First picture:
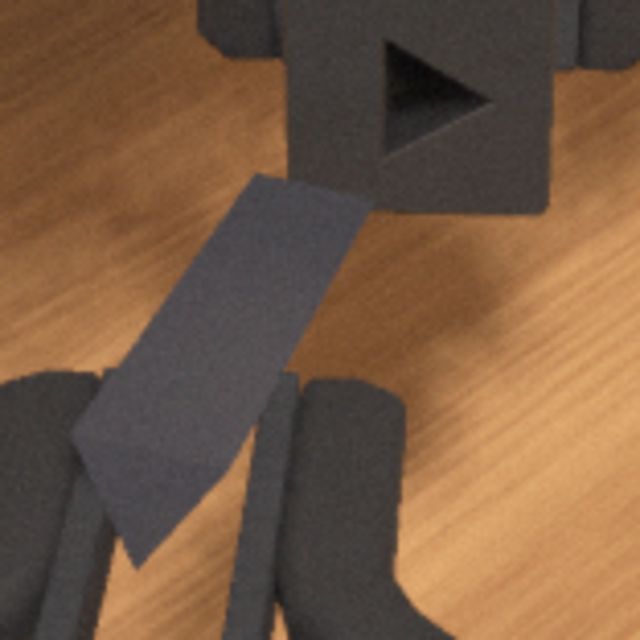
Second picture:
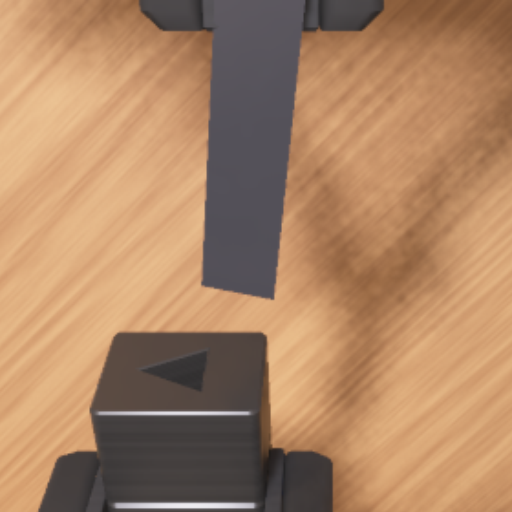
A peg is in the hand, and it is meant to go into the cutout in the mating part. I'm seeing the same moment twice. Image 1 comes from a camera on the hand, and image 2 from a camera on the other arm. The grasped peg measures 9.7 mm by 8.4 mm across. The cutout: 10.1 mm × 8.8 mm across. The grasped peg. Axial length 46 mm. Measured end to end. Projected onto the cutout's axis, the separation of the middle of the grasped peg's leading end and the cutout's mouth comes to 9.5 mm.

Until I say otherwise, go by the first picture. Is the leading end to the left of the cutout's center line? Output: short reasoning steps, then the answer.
Leading end at (310, 219), cutout at (419, 101)
Gap along the axis ≈ 9.5 mm
Pushed straight in, it lands at (320, 172)
Its miss has a component of 85.0 px left
Scale that way ≈ 12.3 px/mm
Offset = 85.0 / 12.3 = 6.9 mm
So: yes

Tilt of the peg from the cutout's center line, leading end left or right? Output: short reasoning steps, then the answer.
Leading end at (310, 219)
30 mm back along its center line: (214, 378)
If it were straight, that would be at (271, 401)
The difference has a component of 59.9 px left
At about 15.17 px/mm, that's 59.9 / 15.17 = 3.9 mm
Its rear end leans asin(3.9 / 30) = 7° that way, so its leading end points right
So: right

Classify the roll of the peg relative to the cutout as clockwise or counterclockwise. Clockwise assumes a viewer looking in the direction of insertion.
counterclockwise

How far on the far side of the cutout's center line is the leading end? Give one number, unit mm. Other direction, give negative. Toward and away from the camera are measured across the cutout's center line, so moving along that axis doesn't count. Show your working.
The first picture: leading end at (310, 219), cutout at (419, 101)
The second picture: leading end at (242, 282), cutout at (182, 368)
Let g be the gap along the axis, d the offset away from the first picture's camera, and s the offset to the right in the first picture
s ≈ -6.9 mm
In the first picture it looks 10.2 mm out along the axis: 0.36 g + 0.93 d + 0.05 s = 10.2
In the second picture it looks 10.6 mm out along the axis: 0.84 g + 0.51 d + 0.18 s = 10.6
Solving: g = 9.4 mm, d = 7.7 mm
So: 7.7

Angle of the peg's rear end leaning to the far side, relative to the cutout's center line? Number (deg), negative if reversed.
-2
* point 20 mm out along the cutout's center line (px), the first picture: (407, 199)
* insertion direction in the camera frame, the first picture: [-0.01, -0.50, 0.87]
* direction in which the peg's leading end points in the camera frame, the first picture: [0.11, -0.45, 0.89]
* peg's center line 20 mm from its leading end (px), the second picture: (253, 137)
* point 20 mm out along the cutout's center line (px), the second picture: (167, 229)
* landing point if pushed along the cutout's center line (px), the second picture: (246, 343)

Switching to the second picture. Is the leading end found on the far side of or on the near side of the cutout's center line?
far side
